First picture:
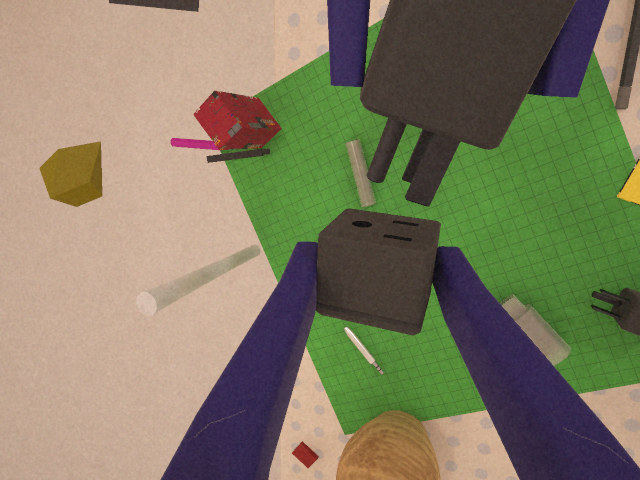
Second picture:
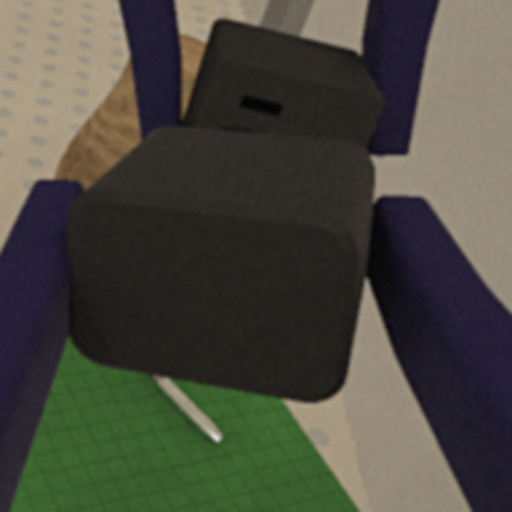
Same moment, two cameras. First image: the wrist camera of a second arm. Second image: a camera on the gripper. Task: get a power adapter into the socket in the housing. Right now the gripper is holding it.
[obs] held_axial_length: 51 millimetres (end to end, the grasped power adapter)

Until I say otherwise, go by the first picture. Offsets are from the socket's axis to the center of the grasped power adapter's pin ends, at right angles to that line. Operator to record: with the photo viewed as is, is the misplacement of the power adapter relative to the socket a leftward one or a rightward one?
Rightward
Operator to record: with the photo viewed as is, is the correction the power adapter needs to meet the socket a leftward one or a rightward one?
Leftward
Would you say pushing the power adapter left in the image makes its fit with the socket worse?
No
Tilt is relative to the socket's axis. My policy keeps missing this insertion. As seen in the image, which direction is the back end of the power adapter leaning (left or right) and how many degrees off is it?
Right, 16 degrees
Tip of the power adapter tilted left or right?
Left
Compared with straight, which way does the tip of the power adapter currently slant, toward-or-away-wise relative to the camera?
Away from the camera
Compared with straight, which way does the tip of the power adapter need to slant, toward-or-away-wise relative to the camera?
Toward the camera
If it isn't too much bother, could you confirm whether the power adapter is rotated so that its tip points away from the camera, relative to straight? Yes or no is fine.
Yes
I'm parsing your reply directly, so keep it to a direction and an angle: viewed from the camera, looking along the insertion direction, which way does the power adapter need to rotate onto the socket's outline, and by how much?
clockwise 15°
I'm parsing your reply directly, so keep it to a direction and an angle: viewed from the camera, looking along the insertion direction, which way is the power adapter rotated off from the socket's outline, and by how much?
counterclockwise 15°
